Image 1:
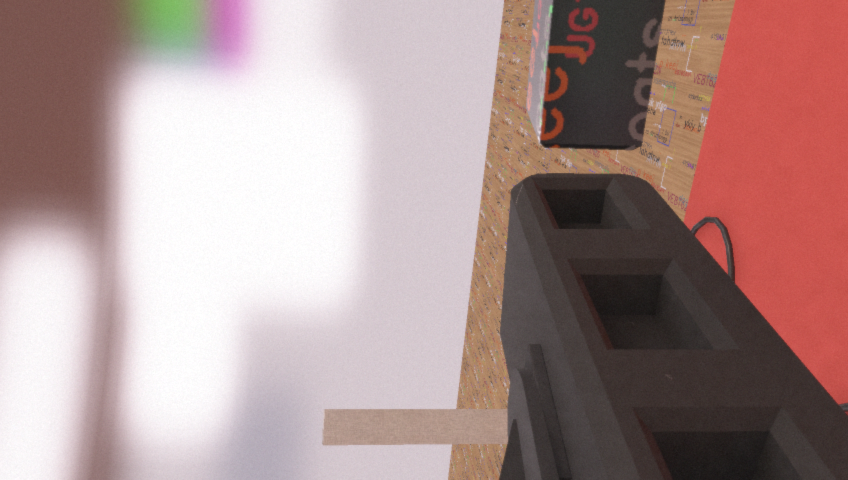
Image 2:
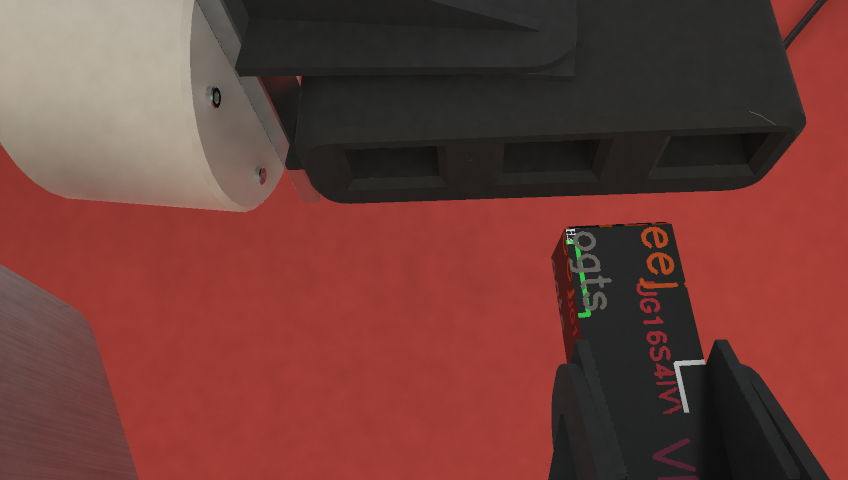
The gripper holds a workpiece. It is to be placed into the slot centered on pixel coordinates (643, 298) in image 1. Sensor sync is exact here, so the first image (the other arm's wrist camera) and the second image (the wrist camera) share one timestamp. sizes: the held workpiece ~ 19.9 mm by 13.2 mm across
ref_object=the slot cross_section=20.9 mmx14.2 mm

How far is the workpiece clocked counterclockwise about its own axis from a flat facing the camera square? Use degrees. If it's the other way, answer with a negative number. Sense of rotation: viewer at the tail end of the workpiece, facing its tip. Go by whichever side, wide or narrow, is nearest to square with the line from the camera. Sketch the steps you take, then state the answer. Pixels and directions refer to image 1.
Across its tip, its midline runs from x=537, y=129 to x=617, y=132
Square to the camera, that would run from x=537, y=127 to x=618, y=134
So it's rolled about 11° counterclockwise
So: 11

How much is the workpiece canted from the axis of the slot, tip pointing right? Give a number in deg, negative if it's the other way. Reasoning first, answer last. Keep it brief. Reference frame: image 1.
Tip at x=577, y=131
10 mm back along its center line: x=585, y=60
If it were straight, that would be at x=586, y=61
The difference has a component of 0.9 px left
At about 7.38 px/mm, that's 0.9 / 7.38 = 0.1 mm
Its tail end leans asin(0.1 / 10) = 1° that way, so its tip points right
So: 1

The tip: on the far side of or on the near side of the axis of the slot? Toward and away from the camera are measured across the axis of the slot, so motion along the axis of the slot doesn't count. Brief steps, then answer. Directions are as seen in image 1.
Image 1: tip at x=577, y=131, slot at x=643, y=298
Image 2: tip at x=607, y=237, slot at x=550, y=163
Let g be the gap along the axis, d the offset away from image 1's camera, and s the offset to the right in image 1
s ≈ -13.3 mm
In image 1 it looks 21.9 mm out along the axis: 0.86 g + 0.51 d + 0.04 s = 21.9
In image 2 it looks 9.5 mm across the axis (right is positive): 0.88 d - 0.47 s = 9.5
Solving: g = 23.9 mm, d = 3.7 mm
So: far side

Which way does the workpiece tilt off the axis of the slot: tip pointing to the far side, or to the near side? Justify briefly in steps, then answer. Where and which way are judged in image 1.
If it were straight, the workpiece would be seen about 72° from end-on
It's seen about 75° from end-on
Its tail end leans 75 - 72 = 3° to the far side, so its tip points to the near side
So: near side

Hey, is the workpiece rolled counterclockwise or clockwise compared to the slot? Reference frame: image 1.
clockwise

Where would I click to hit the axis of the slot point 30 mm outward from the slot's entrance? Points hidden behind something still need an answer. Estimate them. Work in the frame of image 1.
x=683, y=105

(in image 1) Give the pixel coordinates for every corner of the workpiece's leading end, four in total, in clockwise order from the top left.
x=531, y=114, x=604, y=116, x=632, y=150, x=544, y=147

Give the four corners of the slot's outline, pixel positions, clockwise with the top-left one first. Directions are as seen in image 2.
x=505, y=148, x=602, y=144, x=591, y=177, x=502, y=180

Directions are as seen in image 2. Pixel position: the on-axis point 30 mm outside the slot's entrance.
x=562, y=287

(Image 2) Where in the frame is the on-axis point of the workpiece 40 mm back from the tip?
x=649, y=453

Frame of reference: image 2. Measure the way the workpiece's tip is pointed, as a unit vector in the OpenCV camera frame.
[-0.05, -0.91, 0.41]

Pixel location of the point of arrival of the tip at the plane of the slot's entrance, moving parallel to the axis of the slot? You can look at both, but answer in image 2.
x=593, y=133

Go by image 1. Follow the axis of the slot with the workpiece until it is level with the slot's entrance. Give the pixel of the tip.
x=559, y=272
